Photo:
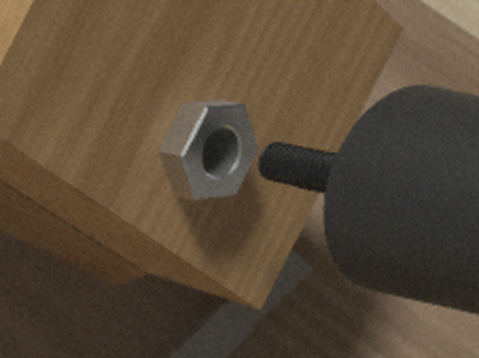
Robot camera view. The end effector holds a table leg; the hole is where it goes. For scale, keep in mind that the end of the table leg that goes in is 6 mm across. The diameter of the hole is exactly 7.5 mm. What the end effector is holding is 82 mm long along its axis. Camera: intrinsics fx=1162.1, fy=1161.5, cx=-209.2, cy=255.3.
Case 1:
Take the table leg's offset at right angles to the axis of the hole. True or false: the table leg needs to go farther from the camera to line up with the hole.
False
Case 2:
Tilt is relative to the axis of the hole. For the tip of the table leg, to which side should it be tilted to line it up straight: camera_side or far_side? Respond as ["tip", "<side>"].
["tip", "camera_side"]
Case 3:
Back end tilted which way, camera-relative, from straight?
Toward the camera.
